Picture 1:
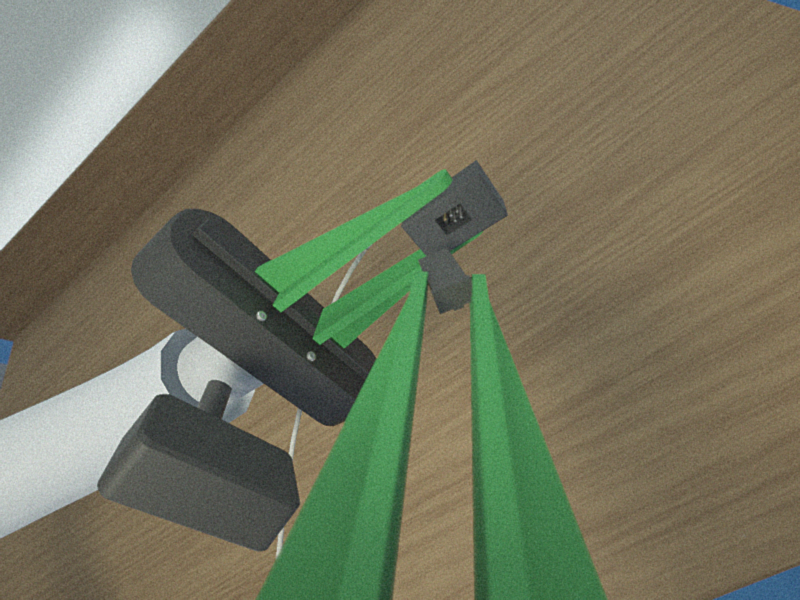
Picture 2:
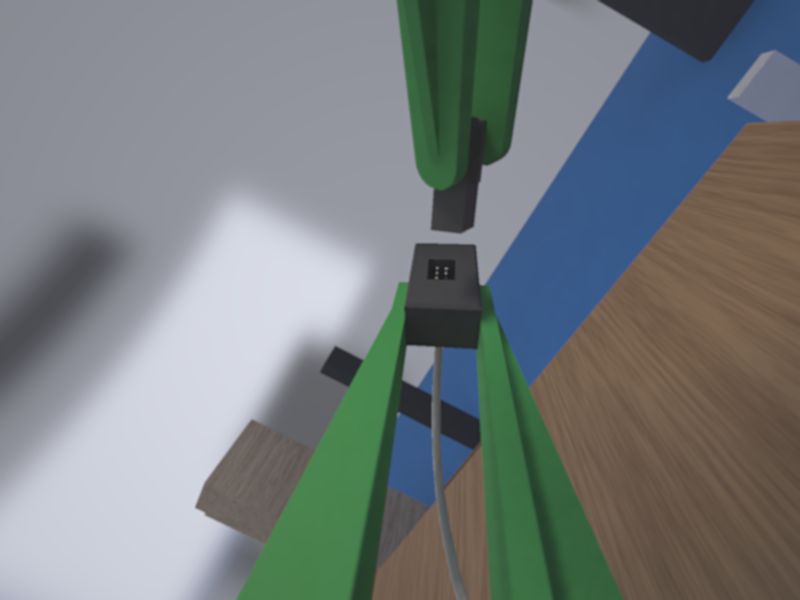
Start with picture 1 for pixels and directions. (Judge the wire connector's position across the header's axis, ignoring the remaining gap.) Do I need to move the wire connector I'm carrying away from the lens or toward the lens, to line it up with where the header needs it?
I need to move it toward the lens.

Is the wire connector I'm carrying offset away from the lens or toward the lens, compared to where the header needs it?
It's offset away from the lens.

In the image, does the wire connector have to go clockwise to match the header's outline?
No.

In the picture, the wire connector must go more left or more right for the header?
More right

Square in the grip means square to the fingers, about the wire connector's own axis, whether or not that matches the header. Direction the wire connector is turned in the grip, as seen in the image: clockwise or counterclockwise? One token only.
counterclockwise

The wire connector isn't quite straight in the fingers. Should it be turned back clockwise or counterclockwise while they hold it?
It should be turned back clockwise, 19 degrees.

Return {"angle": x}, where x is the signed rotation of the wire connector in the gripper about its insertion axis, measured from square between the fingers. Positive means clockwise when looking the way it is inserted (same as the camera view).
{"angle": -19}

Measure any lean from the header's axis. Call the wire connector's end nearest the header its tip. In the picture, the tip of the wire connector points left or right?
left

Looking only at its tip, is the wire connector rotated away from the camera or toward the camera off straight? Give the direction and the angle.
Away from the camera, 7°

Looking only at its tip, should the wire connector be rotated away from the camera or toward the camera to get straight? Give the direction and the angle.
Toward the camera, 7°

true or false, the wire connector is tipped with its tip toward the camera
false
